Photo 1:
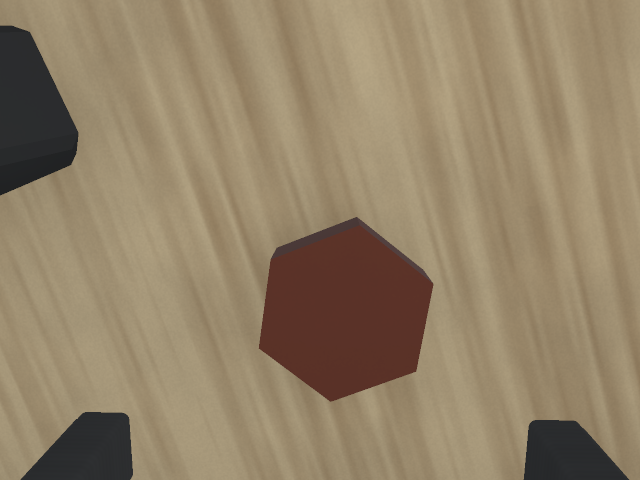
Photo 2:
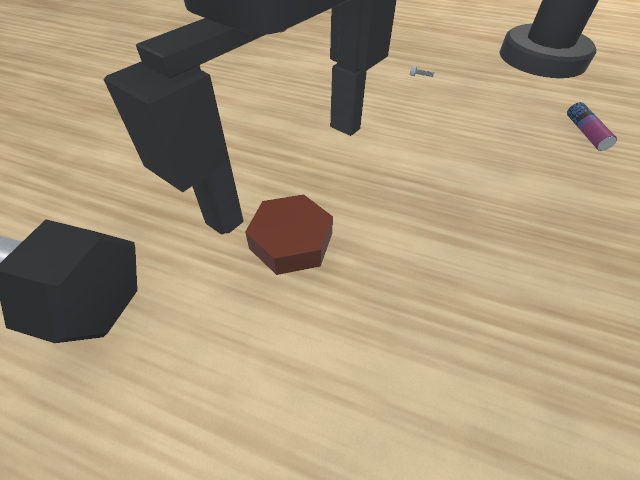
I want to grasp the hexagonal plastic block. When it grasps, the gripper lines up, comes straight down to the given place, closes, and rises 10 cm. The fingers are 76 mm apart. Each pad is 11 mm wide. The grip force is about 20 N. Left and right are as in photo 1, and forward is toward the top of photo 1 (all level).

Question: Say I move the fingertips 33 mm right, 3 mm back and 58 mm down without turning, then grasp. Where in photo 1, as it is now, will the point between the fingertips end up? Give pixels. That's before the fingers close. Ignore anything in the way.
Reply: (437, 348)

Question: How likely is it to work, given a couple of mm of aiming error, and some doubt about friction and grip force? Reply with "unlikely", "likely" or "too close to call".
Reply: unlikely

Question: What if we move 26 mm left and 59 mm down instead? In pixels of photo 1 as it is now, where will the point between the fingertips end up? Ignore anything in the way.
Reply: (244, 335)

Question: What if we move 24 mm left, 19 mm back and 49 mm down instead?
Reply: (247, 408)

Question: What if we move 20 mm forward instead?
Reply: (327, 349)

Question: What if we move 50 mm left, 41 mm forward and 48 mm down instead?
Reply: (144, 208)

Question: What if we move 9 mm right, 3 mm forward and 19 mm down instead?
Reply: (368, 391)

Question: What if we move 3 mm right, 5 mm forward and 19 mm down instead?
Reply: (339, 381)
